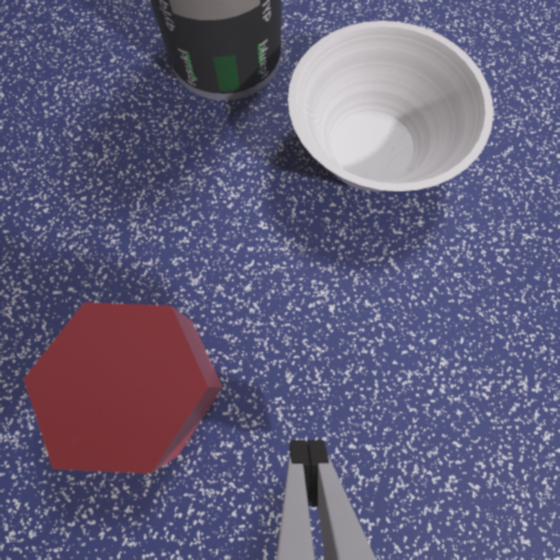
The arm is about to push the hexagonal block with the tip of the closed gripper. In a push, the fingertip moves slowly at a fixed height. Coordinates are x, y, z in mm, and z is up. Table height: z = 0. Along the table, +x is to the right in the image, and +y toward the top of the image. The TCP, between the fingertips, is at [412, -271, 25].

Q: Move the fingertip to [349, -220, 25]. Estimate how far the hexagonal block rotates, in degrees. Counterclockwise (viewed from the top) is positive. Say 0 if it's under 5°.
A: 44

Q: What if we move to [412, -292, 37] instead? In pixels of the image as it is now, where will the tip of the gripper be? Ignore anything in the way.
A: [310, 533]

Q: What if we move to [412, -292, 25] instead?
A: [308, 521]

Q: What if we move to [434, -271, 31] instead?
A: [370, 459]
